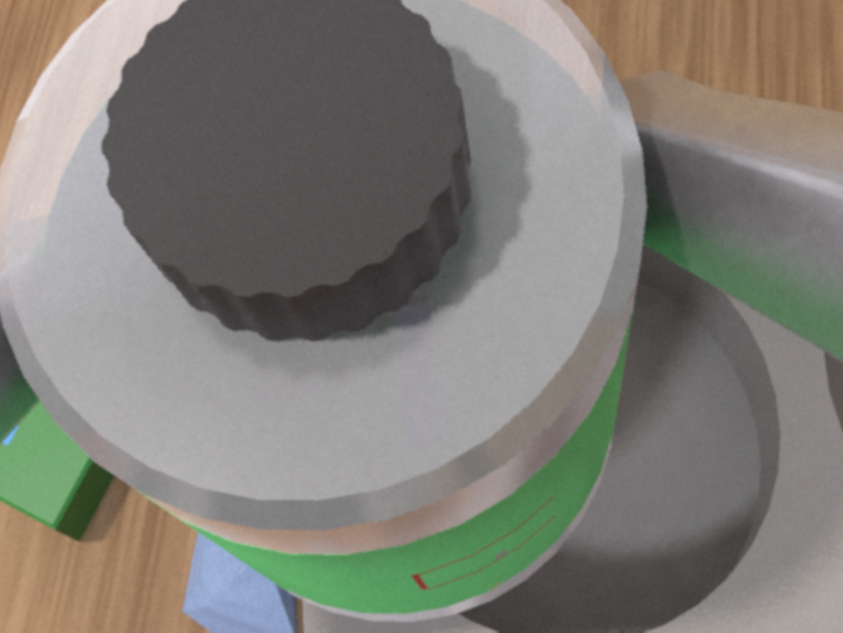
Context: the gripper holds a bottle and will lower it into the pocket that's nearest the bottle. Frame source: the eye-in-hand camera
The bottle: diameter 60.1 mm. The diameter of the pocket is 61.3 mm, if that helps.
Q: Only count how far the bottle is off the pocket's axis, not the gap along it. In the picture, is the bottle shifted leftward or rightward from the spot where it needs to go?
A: It's shifted leftward.
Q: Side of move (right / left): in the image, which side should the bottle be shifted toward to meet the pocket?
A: Right
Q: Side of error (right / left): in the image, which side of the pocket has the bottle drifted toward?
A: Left
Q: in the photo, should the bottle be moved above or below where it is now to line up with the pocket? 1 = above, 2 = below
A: 2
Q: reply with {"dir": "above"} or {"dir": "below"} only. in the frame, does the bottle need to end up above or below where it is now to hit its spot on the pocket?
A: {"dir": "below"}
